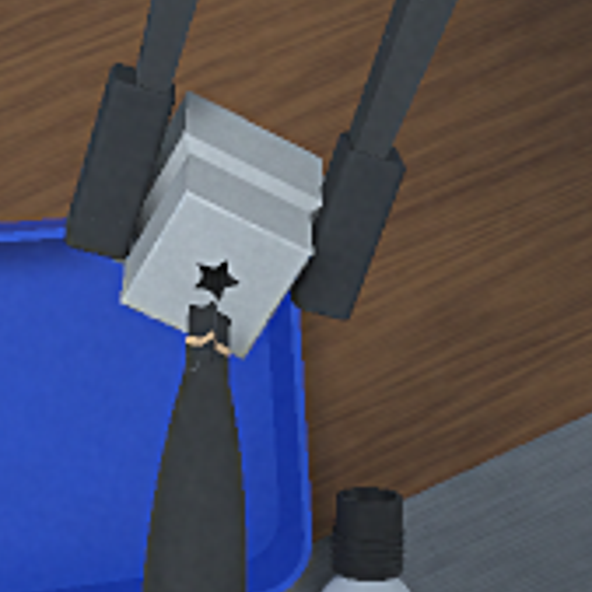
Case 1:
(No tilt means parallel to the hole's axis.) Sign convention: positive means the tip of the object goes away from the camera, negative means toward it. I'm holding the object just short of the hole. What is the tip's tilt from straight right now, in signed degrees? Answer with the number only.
-5

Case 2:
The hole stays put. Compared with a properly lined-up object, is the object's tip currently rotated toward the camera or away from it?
The tip is rotated 5° toward the camera.

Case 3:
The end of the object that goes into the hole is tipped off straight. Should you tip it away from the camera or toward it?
away

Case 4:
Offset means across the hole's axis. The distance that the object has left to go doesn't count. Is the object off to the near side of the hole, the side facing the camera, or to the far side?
far

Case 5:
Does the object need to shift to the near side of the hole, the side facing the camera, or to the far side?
near

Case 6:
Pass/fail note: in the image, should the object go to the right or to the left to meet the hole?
To the right

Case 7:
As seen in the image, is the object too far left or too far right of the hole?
Too far left
